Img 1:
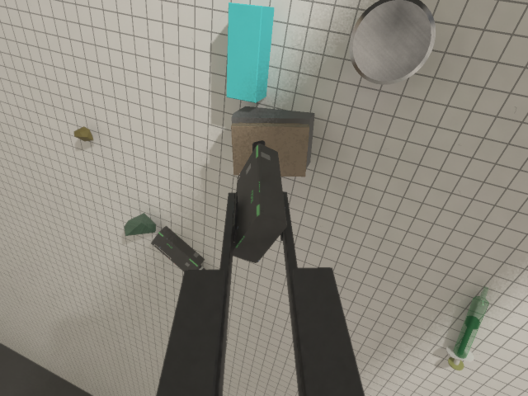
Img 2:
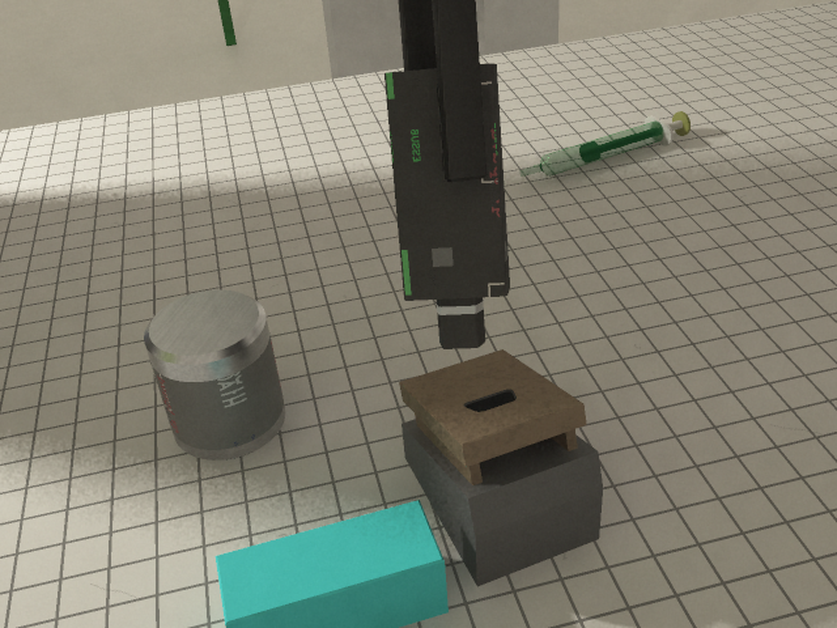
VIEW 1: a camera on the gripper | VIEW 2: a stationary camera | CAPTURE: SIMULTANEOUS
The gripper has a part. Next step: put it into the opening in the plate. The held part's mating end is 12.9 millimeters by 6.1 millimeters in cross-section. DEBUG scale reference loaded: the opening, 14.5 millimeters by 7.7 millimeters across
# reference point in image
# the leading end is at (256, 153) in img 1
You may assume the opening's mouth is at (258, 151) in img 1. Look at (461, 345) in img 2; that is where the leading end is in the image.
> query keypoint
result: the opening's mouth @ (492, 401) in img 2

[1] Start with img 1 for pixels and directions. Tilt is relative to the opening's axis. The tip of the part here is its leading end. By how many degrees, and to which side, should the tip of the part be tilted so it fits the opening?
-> 5° to the right
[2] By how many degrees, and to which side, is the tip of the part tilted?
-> 5° to the left
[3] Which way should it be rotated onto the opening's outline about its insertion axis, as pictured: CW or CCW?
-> CCW
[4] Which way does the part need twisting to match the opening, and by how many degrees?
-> Counterclockwise, 29°
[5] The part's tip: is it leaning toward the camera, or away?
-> toward
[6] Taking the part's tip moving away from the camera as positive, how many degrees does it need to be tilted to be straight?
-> 7°
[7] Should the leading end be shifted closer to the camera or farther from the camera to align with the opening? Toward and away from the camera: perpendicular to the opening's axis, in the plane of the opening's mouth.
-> farther
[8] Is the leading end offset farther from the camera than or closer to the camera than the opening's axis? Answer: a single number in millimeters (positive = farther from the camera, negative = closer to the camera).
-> -6.0
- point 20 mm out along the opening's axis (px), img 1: (257, 163)
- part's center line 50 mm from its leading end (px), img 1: (257, 204)
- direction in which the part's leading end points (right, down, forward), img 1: [-0.02, -0.62, 0.78]
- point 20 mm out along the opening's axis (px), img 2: (480, 336)
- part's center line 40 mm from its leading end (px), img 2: (450, 200)
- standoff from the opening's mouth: 19.0 mm
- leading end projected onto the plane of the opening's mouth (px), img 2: (472, 407)
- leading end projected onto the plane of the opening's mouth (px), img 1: (258, 142)
